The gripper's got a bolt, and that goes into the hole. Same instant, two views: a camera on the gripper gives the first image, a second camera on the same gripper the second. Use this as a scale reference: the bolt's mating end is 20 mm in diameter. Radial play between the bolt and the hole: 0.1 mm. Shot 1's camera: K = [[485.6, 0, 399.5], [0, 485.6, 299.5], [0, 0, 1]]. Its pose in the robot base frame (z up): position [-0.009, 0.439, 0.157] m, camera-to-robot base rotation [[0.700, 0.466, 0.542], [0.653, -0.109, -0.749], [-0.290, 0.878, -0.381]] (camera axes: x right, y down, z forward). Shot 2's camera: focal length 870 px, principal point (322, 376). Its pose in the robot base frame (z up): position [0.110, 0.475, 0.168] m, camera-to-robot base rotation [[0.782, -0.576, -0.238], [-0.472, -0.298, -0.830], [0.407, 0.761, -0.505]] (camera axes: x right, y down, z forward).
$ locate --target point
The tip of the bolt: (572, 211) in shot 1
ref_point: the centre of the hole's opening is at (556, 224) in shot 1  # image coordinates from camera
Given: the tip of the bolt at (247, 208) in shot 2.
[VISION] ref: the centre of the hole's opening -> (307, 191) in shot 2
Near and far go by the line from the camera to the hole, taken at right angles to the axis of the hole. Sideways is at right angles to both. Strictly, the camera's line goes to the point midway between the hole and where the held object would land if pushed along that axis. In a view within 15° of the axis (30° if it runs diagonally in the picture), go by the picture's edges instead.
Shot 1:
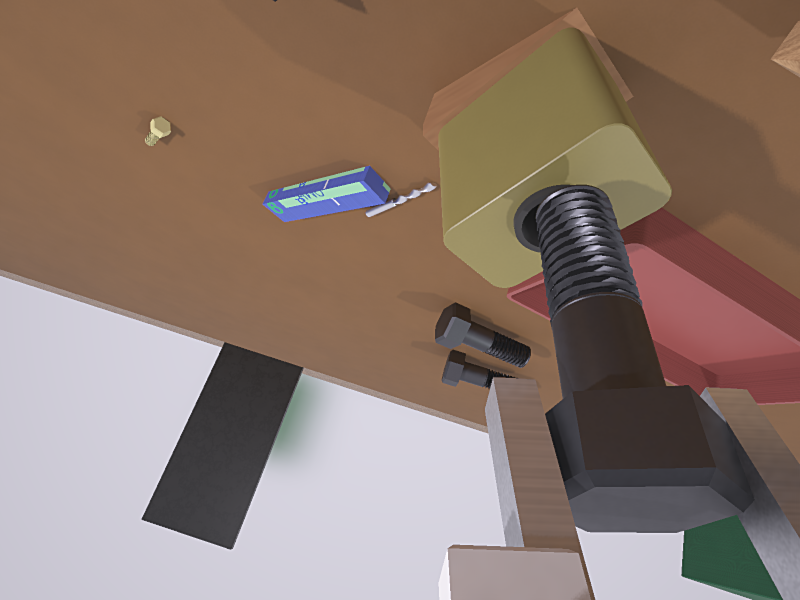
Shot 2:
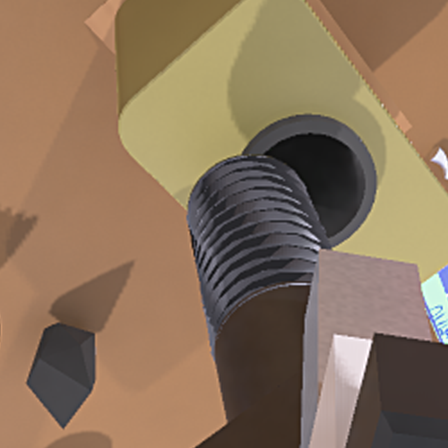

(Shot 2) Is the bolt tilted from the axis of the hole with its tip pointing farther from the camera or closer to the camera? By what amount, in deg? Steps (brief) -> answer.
Tip at (247, 208)
30 mm back along its center line: (281, 318)
If it were straight, that would be at (277, 309)
The difference has a component of 9.7 px farther from the camera
At about 6.3 px/mm, that's 9.7 / 6.3 = 1.5 mm
Its back end leans asin(1.5 / 30) = 3° that way, so its tip points closer to the camera
Answer: Closer, 3°

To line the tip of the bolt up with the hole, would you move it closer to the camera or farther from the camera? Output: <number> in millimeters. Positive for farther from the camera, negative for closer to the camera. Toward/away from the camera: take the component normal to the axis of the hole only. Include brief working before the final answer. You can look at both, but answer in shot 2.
Shot 2: tip at (247, 208), hole at (307, 191)
Shot 1: tip at (572, 211), hole at (556, 224)
Let g be the gap along the axis, d the offset away from shot 2's camera, and s the offset to the right in shot 2
s ≈ -10.1 mm
In shot 2 it looks -1.3 mm out along the axis: 0.46 g + 0.89 d + 0.07 s = -1.3
In shot 1 it looks -1.9 mm out along the axis: 0.7 g - 0.01 d + 0.72 s = -1.9
Solving: g = 7.6 mm, d = -4.6 mm
Answer: 4.6

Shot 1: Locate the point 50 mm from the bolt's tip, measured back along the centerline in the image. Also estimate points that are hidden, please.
(608, 375)

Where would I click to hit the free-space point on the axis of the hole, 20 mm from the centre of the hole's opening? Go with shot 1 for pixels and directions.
(570, 273)

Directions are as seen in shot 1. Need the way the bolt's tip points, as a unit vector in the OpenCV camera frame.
[0.07, -0.78, 0.62]

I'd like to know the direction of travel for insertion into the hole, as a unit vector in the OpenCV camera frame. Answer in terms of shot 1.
[0.02, -0.77, 0.64]

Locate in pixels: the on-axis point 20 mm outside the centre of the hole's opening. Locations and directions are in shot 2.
(331, 247)

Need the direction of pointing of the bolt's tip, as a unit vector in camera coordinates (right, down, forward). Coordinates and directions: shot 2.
[-0.21, -0.63, 0.75]

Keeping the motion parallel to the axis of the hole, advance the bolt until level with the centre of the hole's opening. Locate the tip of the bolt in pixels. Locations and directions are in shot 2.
(241, 188)

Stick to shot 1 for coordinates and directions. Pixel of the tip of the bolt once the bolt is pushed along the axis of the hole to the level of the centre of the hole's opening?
(566, 193)
